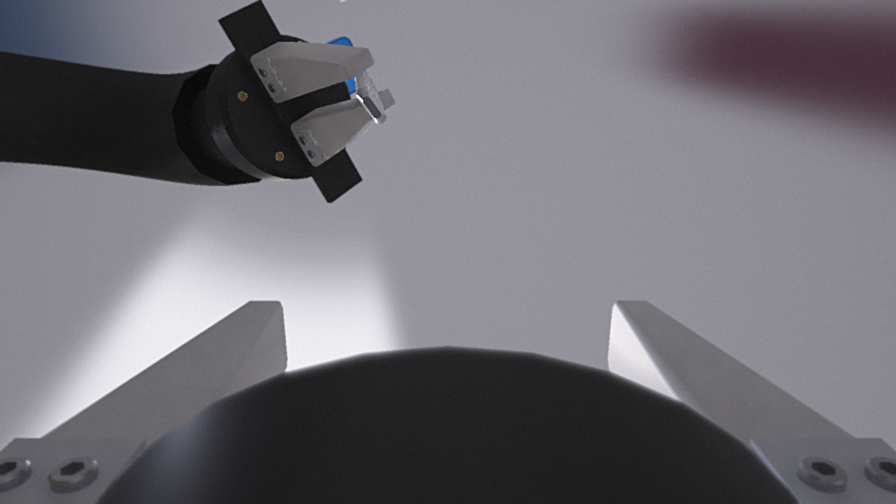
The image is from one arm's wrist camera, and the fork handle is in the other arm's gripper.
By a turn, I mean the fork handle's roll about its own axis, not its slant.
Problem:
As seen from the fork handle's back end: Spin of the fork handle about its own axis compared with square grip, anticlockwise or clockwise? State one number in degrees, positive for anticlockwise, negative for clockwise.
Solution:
-8.6
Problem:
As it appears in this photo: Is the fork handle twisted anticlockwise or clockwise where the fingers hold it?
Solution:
anticlockwise
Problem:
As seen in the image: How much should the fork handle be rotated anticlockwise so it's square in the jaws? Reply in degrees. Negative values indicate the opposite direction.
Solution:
-8.6
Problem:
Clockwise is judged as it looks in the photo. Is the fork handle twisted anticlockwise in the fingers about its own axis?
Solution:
yes
